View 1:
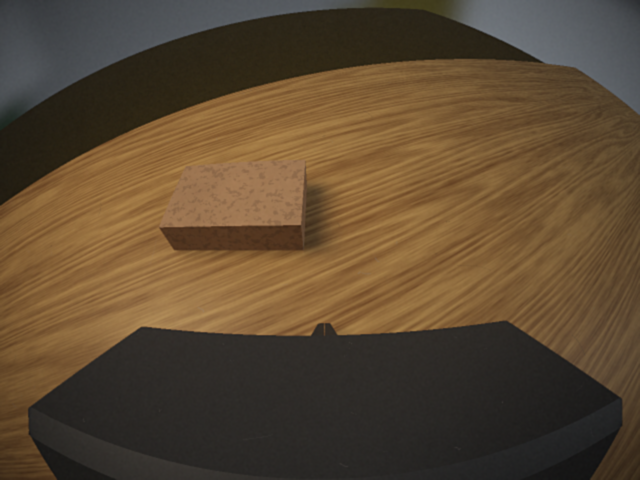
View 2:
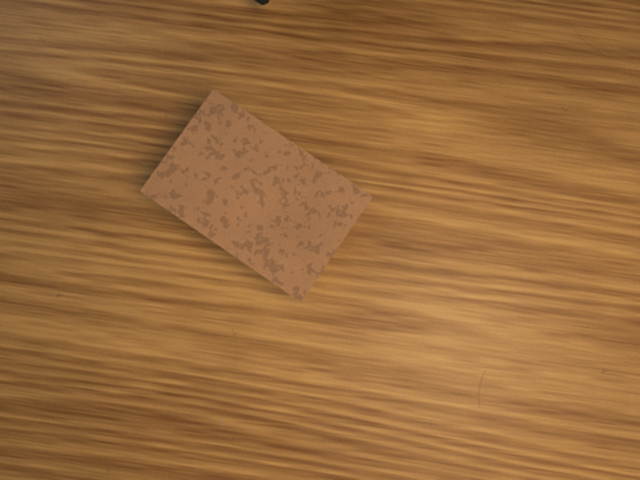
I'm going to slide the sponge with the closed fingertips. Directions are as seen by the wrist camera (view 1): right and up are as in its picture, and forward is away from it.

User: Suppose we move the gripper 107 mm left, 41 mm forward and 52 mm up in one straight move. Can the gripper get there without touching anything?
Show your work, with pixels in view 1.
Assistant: Path of the gripper's tip: (324, 326) to (172, 230)
Height above the table: 11 mm to 11 mm
After 107 mm, a finger hits the sponge at (190, 239).
Answer: No

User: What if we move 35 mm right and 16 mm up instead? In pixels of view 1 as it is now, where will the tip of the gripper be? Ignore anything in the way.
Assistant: (390, 296)

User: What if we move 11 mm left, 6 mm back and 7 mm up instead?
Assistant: (302, 317)

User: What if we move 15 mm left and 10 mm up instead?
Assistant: (296, 309)

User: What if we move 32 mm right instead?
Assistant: (384, 325)

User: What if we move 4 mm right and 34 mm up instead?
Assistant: (332, 262)
